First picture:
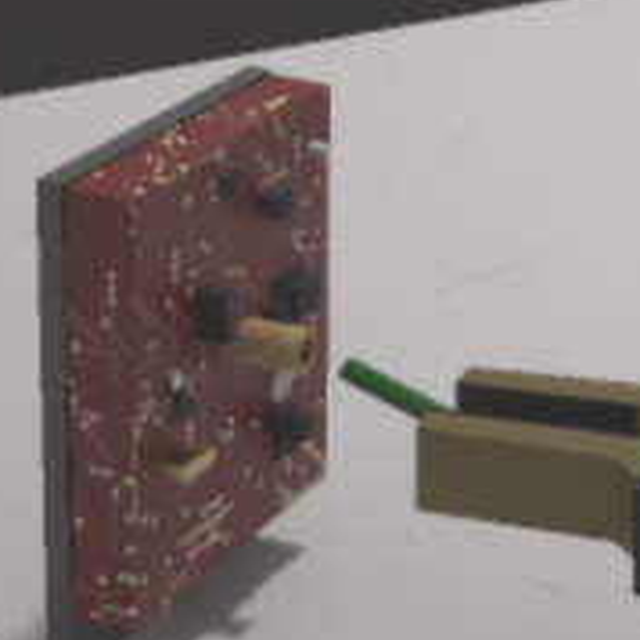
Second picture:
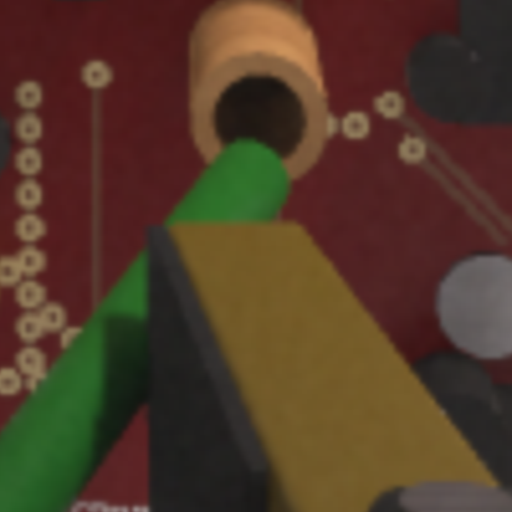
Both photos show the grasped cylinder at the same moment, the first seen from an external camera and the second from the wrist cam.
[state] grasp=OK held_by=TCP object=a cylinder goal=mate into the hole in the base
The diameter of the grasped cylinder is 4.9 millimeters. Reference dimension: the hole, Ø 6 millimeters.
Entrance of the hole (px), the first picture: [306, 352]
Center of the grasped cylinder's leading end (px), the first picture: [348, 369]
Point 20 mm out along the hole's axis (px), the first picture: [398, 373]
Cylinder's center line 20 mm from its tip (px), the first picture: [421, 407]
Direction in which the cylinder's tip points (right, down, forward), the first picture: [-0.80, -0.30, 0.52]
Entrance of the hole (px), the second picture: [259, 120]
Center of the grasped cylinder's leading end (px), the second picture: [250, 179]
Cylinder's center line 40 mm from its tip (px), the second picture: [38, 465]
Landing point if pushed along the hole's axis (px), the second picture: [246, 135]
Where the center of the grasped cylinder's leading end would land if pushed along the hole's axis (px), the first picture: [303, 359]
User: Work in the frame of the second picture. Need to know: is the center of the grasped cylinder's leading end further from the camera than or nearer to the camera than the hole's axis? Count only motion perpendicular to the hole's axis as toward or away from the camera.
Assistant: Further
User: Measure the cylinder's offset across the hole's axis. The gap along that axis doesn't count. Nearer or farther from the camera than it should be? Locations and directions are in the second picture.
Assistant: farther
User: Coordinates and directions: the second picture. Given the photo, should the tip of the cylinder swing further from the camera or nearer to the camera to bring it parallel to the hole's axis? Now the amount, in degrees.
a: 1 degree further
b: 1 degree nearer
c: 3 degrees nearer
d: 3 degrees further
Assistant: d
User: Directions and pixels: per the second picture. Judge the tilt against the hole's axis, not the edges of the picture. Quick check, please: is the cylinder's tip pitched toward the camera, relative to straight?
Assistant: Yes
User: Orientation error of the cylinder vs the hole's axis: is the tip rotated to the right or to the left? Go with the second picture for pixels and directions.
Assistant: Right
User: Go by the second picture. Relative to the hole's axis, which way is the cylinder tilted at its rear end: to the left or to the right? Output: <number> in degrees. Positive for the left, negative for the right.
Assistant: 17
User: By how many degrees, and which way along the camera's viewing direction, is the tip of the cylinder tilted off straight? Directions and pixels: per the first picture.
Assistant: 13° away from the camera
